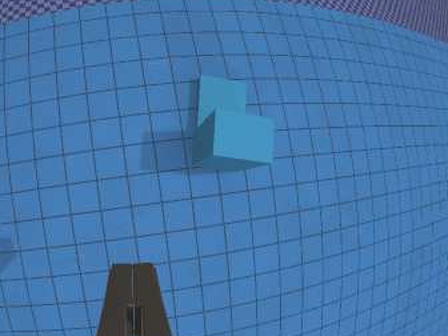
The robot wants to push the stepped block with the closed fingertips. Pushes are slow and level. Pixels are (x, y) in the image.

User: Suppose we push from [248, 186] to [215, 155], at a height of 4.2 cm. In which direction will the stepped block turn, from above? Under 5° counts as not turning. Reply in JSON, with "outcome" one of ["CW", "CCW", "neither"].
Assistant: {"outcome": "CW"}
